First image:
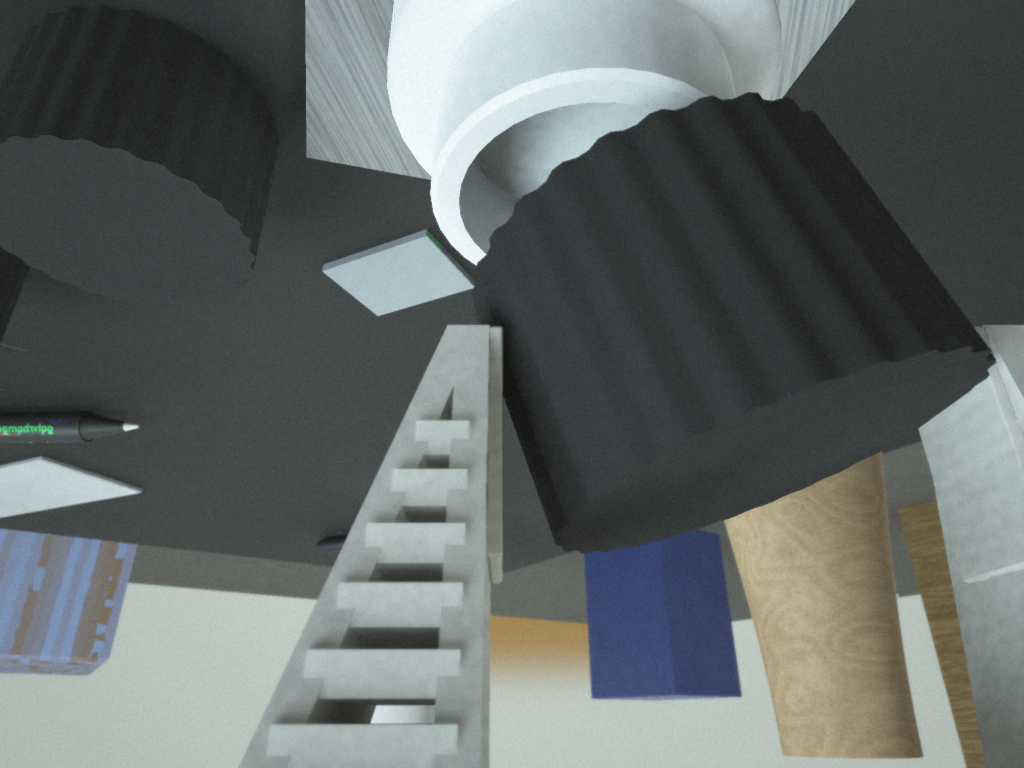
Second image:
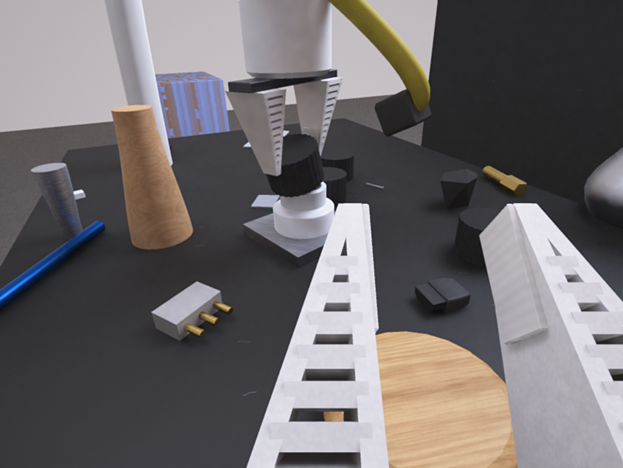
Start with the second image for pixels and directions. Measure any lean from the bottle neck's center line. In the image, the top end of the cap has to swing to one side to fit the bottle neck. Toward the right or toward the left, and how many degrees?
Toward the right, 11°

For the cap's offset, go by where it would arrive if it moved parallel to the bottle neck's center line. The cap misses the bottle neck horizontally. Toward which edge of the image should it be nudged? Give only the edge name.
right

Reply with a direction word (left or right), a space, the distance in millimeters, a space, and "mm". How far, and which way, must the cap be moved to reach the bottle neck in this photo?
right 4 mm

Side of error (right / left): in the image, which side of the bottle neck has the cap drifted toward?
Left

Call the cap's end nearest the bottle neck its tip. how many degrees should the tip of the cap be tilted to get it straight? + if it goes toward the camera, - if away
+14°

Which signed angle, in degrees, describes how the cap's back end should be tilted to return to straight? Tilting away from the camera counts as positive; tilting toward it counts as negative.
+14°

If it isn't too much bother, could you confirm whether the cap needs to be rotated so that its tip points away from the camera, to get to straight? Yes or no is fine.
No

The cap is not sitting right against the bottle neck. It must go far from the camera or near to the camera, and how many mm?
Far from the camera, by 6 mm.

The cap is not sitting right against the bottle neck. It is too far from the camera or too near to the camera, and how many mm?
Too near to the camera, by 6 mm.
